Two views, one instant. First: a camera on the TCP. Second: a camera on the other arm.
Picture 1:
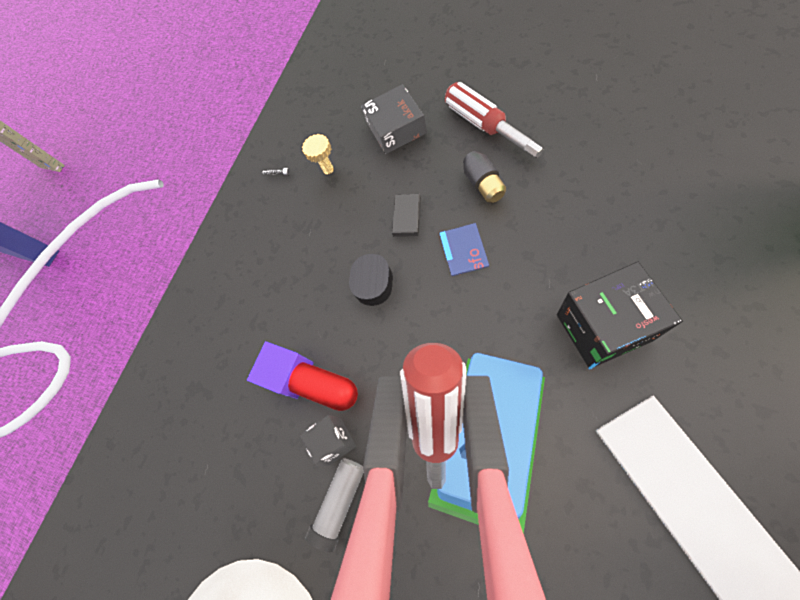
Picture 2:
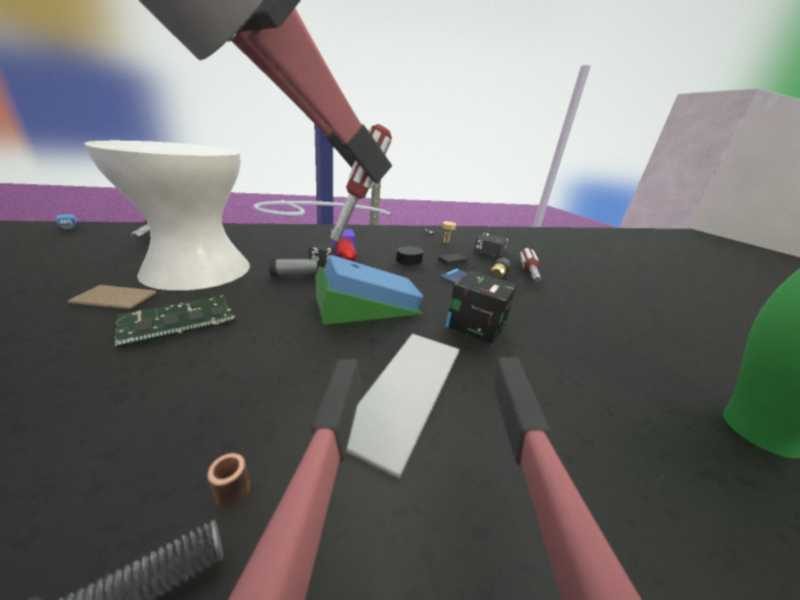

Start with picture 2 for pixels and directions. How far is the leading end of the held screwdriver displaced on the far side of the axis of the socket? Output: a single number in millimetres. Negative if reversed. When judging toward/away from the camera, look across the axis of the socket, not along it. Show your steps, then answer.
Picture 2: tip at [334, 239], socket at [355, 265]
Picture 1: tip at [436, 481], socket at [467, 451]
Let g be the gap along the axis, d the offset away from picture 2's camera, and s the offset to the right in picture 2
s ≈ -22.1 mm
In picture 2 it looks 12.5 mm out along the axis: 0.96 g + 0.28 d + 0.01 s = 12.5
In picture 1 it looks -11.0 mm across the axis (right is positive): -0.92 d + 0.4 s = -11.0
Solving: g = 12.6 mm, d = 2.3 mm
Answer: 2.3
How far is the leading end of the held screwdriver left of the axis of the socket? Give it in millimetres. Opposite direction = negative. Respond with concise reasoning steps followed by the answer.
Tip at [334, 239], socket at [355, 265]
Gap along the axis ≈ 12.6 mm
Pushed straight in, it lands at [329, 254]
Its miss has a component of 28.7 px left
Scale that way ≈ 1.3 px/mm
Offset = 28.7 / 1.3 = 22.1 mm
Answer: 22.1
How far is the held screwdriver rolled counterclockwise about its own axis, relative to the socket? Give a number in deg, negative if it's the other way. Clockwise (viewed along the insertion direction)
17
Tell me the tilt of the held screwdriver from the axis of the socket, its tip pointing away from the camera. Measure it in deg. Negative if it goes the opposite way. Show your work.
If it were straight, the held screwdriver would be seen about 76° from end-on
It's seen about 78° from end-on
Its rear end leans 78 - 76 = 2° farther from the camera, so its tip points closer to the camera
Answer: -2
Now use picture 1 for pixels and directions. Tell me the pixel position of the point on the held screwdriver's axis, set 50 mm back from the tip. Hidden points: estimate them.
[434, 424]
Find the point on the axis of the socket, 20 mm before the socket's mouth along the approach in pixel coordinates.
[470, 435]
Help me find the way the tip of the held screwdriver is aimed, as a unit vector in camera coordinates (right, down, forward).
[0.08, 0.69, 0.72]
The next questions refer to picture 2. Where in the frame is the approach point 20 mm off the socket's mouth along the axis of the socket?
[364, 242]
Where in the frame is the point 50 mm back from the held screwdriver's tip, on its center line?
[361, 177]
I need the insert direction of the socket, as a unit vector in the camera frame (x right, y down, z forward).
[-0.41, 0.85, 0.32]
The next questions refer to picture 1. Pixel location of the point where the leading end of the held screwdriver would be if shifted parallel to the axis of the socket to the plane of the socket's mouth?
[437, 489]
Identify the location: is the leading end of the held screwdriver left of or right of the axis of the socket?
left
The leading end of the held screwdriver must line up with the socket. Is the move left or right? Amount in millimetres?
right, 12.7 mm
